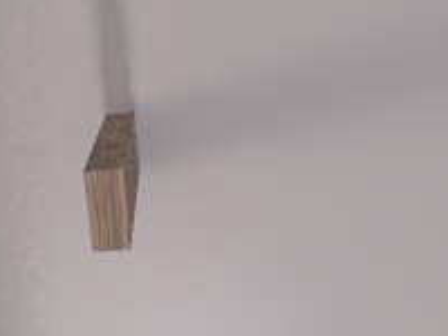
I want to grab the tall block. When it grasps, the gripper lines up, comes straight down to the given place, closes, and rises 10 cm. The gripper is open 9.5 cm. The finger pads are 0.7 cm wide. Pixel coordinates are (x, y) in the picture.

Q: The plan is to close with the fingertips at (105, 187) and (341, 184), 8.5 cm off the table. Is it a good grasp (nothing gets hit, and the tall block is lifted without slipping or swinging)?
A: No.
